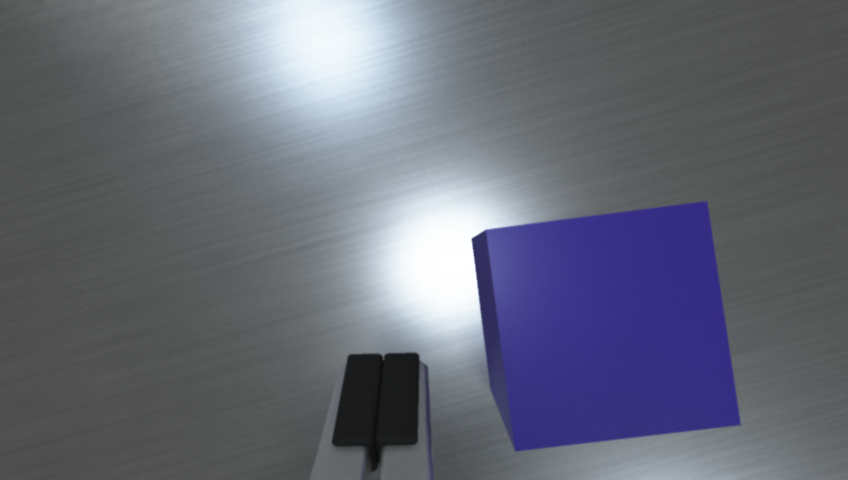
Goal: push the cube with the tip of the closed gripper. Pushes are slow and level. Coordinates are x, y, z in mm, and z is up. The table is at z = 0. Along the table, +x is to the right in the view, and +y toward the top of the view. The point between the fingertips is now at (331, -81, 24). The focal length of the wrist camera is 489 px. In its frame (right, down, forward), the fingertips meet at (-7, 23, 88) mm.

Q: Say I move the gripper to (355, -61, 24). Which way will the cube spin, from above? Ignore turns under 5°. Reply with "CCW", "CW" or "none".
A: CW

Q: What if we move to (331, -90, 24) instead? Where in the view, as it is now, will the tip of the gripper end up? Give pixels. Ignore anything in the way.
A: (384, 418)
